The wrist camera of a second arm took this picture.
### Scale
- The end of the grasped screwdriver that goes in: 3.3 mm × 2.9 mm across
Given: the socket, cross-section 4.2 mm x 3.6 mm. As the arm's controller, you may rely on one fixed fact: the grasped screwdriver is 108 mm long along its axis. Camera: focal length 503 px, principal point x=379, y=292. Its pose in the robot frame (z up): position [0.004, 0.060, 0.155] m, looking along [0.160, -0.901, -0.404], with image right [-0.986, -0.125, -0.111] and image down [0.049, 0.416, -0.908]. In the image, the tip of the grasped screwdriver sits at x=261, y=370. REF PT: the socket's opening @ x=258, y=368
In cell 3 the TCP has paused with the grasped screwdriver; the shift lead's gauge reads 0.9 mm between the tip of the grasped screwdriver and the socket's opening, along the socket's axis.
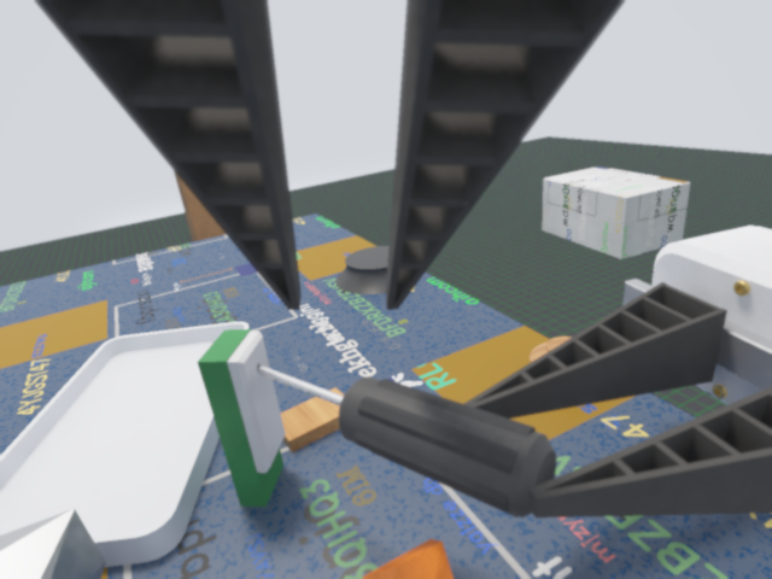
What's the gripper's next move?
Swing the grasped screwdriver's tail end 15 degrees up in the image and 26 degrees away from the camera, pivoting on its tip. Move the grasped screwdriver 1 mm up in the image. Then push it straight in.
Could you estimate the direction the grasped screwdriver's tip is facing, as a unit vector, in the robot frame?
[0.86, -0.51, -0.02]
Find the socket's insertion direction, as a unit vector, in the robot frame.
[1.00, -0.01, 0.00]
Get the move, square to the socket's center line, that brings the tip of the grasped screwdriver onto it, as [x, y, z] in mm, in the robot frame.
[0.0, -0.4, 0.7]
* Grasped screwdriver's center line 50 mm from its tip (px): x=362, y=409
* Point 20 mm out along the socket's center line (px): x=310, y=367
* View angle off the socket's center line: 67 degrees
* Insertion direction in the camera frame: [-0.98, 0.04, 0.17]
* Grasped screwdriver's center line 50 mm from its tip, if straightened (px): x=393, y=367
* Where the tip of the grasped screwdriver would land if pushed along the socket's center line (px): x=258, y=370
